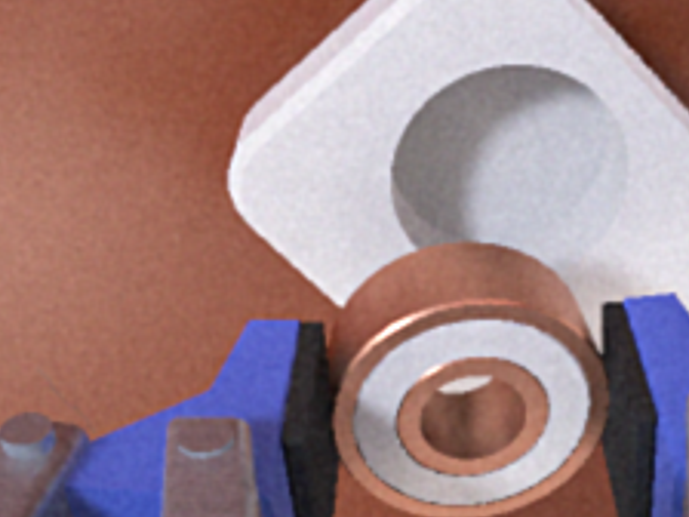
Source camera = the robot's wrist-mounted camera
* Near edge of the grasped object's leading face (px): [428, 246]
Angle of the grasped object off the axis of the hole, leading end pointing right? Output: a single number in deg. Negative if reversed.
-2
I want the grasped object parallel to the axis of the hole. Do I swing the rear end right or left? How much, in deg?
2° left
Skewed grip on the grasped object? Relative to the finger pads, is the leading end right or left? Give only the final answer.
Left
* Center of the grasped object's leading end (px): [458, 353]
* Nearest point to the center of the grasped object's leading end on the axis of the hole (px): [532, 239]
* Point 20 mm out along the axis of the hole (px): [540, 259]
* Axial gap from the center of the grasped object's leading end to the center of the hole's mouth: 0.0155 m
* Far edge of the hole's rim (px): [535, 280]
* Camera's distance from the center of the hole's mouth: 12.4 cm
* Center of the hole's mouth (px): [511, 179]
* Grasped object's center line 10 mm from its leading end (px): [471, 410]
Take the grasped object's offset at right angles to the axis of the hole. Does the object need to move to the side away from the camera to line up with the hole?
No
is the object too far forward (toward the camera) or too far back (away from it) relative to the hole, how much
too far back, 10.8 mm
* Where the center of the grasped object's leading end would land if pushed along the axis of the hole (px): [446, 283]
